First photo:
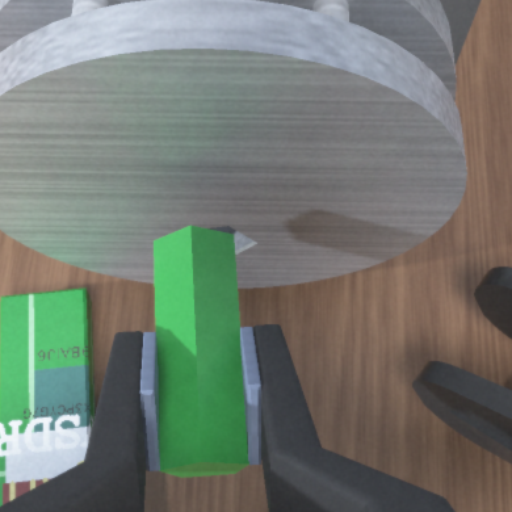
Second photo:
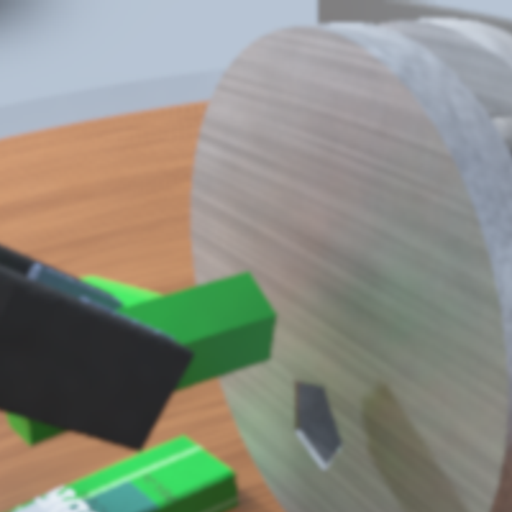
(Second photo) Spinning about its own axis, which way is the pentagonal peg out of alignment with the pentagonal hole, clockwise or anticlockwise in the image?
It's out anticlockwise.
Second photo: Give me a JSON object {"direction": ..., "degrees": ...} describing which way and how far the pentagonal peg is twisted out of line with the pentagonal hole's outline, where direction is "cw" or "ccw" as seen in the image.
{"direction": "ccw", "degrees": 21}
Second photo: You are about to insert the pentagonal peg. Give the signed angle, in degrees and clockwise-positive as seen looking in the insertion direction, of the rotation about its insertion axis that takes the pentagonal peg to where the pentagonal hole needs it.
+21°
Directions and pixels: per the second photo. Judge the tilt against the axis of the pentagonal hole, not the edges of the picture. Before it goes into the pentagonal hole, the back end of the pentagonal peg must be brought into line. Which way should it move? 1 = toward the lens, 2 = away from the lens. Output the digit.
2
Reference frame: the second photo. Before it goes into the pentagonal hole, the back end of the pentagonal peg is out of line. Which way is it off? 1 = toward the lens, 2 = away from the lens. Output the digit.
1
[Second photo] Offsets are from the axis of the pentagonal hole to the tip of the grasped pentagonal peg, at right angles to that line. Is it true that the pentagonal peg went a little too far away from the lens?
No
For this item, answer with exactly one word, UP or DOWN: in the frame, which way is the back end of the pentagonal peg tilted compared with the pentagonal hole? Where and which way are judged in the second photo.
DOWN
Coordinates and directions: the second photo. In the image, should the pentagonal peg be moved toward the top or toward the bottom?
Bottom
